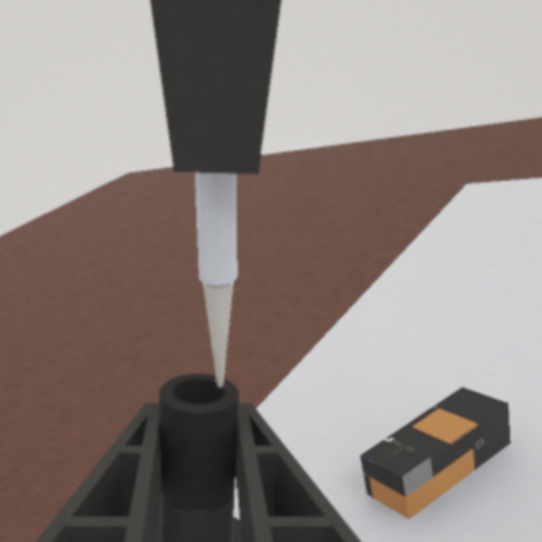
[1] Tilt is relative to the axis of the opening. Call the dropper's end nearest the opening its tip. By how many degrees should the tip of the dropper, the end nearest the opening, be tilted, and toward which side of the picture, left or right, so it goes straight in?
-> 2° to the left
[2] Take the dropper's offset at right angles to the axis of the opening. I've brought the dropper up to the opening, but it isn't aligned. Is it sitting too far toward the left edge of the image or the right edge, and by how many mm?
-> The right edge, 5.4 mm
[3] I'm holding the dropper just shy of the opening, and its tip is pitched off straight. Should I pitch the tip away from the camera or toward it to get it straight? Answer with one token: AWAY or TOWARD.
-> TOWARD
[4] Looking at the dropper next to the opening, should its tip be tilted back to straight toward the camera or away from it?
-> Its tip should be tilted back toward the camera.
